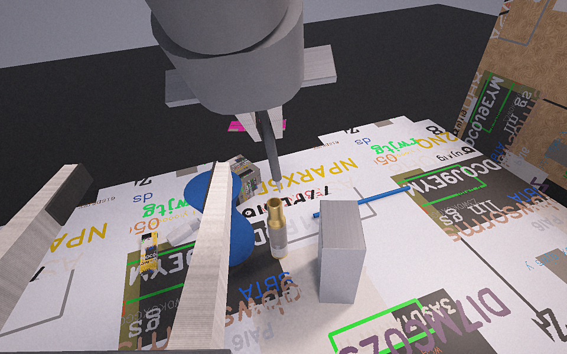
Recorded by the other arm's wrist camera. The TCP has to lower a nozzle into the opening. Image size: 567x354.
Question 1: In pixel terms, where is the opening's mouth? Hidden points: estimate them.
(274, 202)
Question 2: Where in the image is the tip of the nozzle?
(279, 192)
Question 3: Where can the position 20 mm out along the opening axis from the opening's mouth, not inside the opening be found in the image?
(272, 188)
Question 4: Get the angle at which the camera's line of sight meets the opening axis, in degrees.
44
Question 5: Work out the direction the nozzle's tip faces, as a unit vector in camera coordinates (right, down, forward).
[0.14, 0.75, 0.65]
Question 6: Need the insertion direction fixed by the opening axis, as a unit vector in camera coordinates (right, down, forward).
[0.06, 0.75, 0.65]
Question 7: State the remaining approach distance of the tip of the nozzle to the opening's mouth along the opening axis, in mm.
8.9 mm
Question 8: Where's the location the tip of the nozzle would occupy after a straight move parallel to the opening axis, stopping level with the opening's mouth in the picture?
(280, 198)
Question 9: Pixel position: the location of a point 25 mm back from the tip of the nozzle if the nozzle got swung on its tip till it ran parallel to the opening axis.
(278, 173)
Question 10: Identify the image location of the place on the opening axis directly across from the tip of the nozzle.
(273, 196)
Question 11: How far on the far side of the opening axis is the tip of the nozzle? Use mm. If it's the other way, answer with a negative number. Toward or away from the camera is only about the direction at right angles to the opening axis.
4.6
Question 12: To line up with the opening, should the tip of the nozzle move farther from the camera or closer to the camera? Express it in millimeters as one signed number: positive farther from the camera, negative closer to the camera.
-4.6
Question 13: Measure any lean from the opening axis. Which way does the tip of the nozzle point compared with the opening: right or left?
Right
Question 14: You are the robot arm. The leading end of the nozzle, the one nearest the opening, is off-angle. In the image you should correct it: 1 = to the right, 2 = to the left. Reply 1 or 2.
2
